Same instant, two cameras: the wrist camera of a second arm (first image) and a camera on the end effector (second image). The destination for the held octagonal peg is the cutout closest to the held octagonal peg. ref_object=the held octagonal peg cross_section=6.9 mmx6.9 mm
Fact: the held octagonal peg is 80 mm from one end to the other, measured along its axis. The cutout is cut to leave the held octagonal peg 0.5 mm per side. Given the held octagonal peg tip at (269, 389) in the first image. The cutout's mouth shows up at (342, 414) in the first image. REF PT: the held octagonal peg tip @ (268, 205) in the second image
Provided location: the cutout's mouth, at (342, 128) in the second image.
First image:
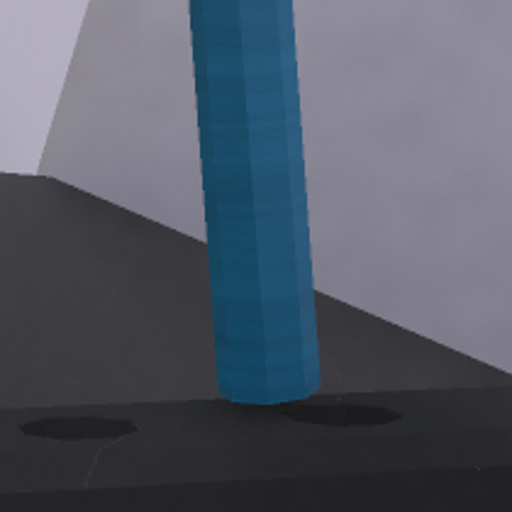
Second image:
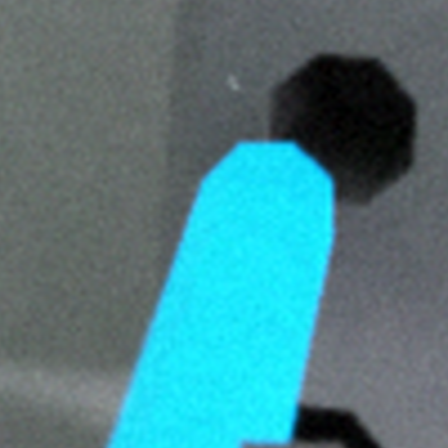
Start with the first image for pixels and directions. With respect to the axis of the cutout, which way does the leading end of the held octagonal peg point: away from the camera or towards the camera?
Away
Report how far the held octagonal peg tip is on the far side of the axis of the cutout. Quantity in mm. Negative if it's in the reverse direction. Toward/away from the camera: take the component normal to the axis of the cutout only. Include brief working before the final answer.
The first image: leading end at (269, 389), cutout at (342, 414)
The second image: leading end at (268, 205), cutout at (342, 128)
Let g be the gap along the axis, d the offset away from the first image's camera, and s the offset to the right in the first image
s ≈ -5.2 mm
In the first image it looks 1.7 mm out along the axis: 0.98 g + 0.19 d = 1.7
In the second image it looks -0.4 mm across the axis (right is positive): -0.96 d - 0.28 s = -0.4
Solving: g = 1.4 mm, d = 1.9 mm
=> 1.9
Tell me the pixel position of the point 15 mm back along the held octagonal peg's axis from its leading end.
(254, 185)
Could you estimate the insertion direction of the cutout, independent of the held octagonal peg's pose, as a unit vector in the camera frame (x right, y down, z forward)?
[0.00, 1.00, -0.05]
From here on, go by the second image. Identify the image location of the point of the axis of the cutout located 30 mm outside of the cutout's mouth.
(250, 239)
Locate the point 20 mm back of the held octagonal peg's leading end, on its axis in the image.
(233, 328)
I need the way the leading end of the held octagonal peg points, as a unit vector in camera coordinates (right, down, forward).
[0.12, -0.14, 0.98]
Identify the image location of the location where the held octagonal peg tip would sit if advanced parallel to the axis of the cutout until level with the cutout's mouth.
(272, 201)
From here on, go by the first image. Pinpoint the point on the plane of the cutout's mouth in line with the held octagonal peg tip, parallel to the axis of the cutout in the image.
(269, 408)
